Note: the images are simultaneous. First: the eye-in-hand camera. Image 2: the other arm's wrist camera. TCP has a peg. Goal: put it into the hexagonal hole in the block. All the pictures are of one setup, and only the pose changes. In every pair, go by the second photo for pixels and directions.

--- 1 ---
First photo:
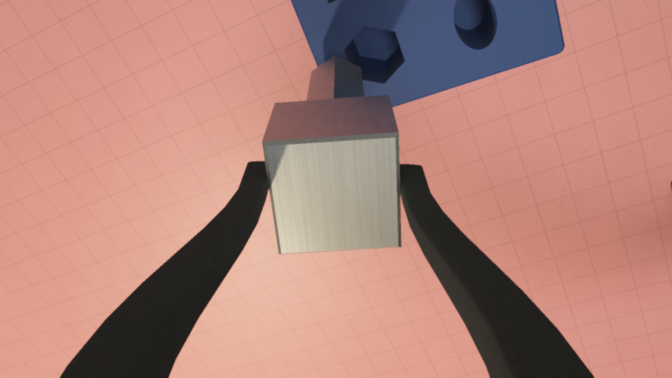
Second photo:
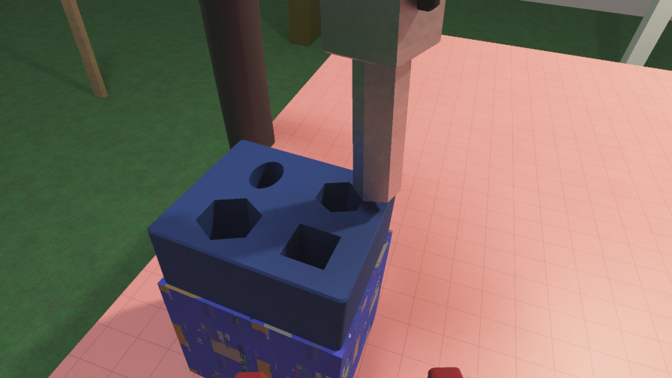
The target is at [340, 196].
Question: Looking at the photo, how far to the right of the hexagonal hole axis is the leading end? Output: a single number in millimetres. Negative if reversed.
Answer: 19.3
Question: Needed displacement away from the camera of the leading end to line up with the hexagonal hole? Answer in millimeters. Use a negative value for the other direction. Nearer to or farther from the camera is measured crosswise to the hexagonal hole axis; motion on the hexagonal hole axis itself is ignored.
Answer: 0.8
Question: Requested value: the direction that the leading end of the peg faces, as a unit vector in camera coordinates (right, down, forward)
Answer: [0.04, 0.78, 0.62]

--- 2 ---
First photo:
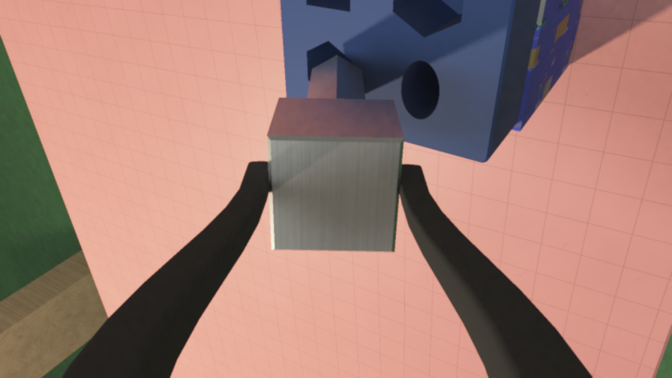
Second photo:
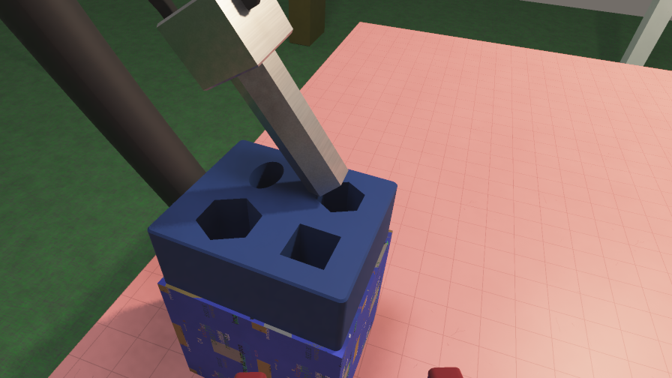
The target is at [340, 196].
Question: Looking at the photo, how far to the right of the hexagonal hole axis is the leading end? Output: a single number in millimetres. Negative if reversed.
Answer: -7.2
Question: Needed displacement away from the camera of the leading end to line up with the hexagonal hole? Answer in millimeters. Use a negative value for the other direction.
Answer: -4.8
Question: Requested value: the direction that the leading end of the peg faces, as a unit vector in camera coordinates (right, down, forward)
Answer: [0.48, 0.73, 0.49]

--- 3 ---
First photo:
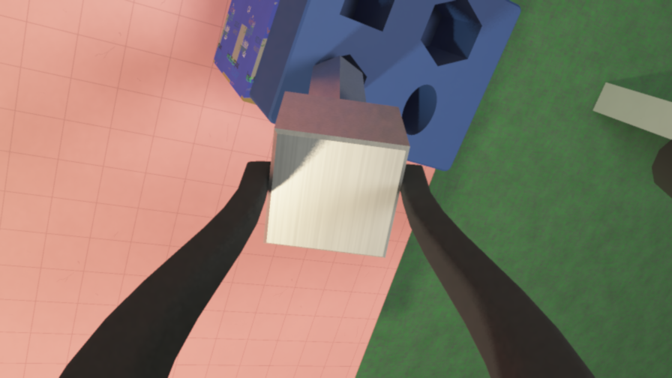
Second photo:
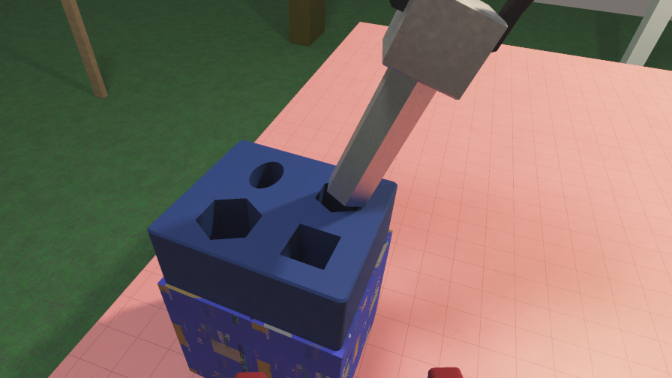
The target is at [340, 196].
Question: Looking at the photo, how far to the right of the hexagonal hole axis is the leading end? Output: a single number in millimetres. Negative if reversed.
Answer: 3.3
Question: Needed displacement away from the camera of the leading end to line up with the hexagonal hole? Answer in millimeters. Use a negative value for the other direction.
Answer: 1.2
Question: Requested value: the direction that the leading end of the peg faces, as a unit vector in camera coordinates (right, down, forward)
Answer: [-0.39, 0.73, 0.57]

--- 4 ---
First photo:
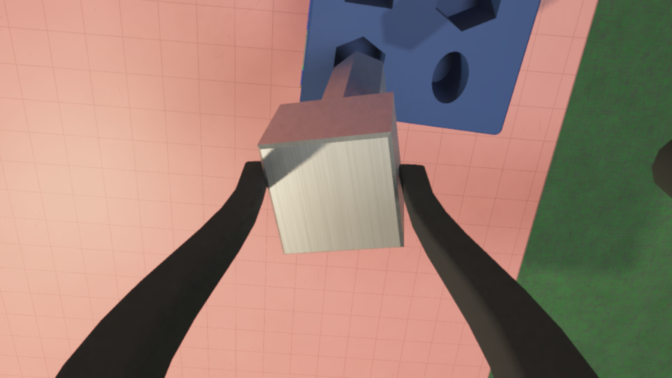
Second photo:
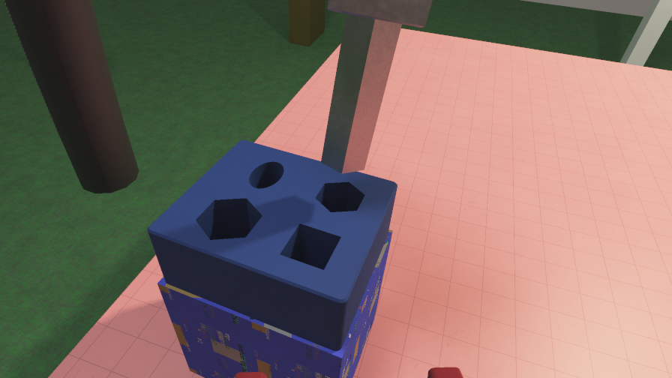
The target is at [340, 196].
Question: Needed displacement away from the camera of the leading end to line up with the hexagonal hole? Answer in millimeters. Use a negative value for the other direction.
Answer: 0.7
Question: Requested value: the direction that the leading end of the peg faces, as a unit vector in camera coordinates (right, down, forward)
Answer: [-0.15, 0.75, 0.65]

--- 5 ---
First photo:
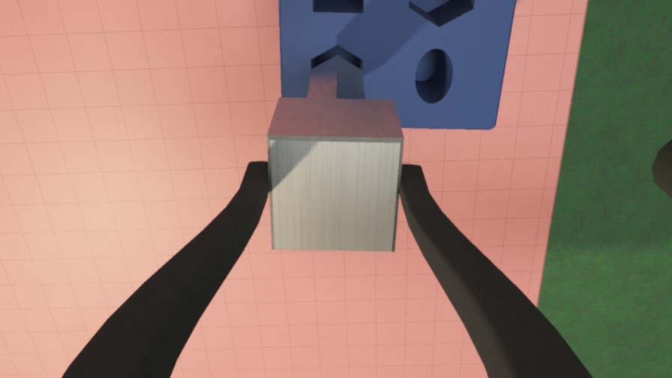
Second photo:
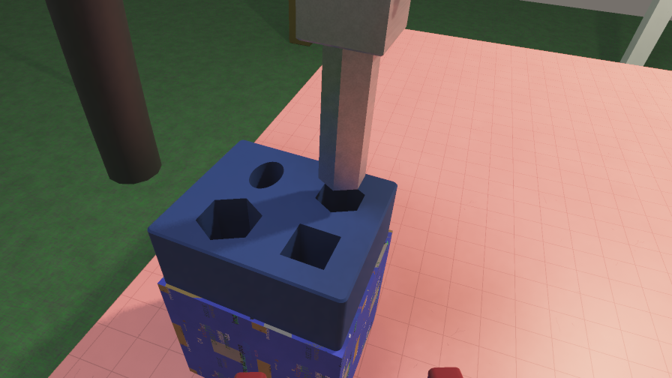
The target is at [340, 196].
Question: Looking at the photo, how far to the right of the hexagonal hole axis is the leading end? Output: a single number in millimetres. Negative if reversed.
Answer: 0.0
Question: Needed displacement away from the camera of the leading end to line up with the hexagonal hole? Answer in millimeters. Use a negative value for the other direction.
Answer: 0.0
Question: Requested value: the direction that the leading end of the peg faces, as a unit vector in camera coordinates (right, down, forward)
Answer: [-0.05, 0.76, 0.65]

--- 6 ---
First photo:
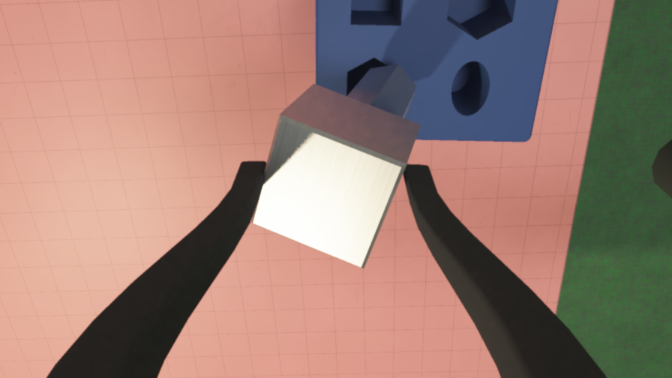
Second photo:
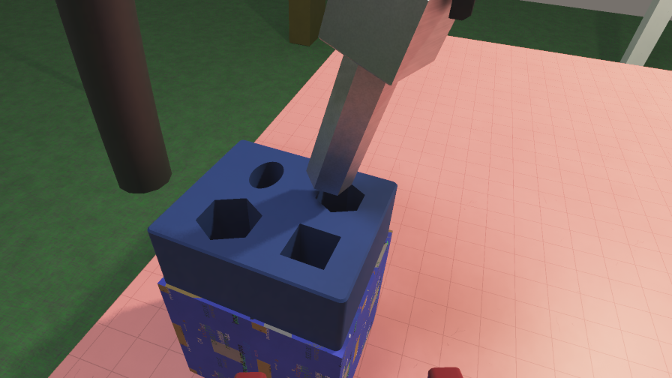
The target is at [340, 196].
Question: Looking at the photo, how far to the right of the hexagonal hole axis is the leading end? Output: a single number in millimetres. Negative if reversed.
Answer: -6.9
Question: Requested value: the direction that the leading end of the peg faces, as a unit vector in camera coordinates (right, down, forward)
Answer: [-0.27, 0.65, 0.71]
